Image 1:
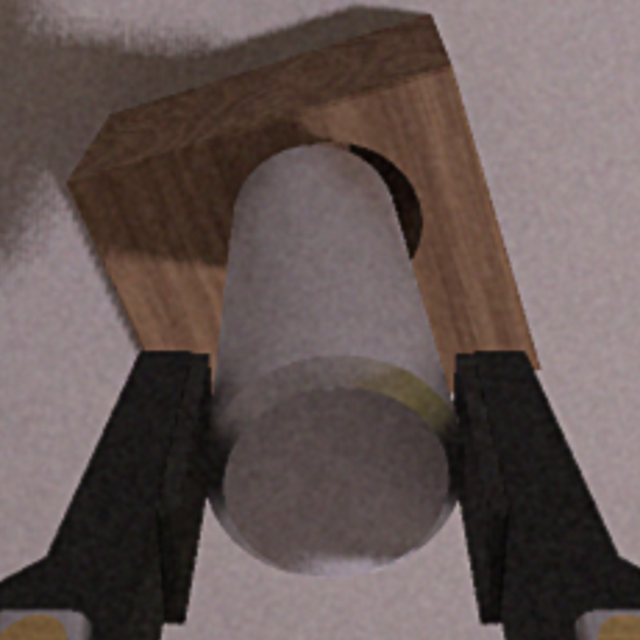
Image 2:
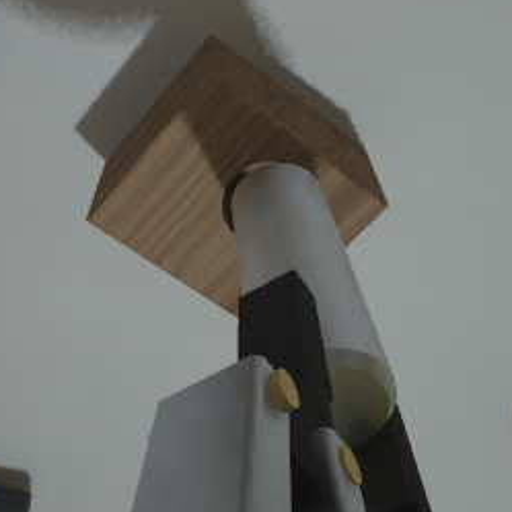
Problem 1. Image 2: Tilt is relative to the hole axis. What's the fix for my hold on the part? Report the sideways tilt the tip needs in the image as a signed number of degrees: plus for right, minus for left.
4°

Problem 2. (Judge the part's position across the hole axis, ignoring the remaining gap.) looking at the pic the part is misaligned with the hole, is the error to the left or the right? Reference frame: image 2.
to the right

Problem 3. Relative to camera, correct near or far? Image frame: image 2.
Far

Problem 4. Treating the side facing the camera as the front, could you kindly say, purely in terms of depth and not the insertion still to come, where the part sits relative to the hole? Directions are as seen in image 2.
In front of it

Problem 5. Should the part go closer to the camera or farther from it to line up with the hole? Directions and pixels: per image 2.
Farther
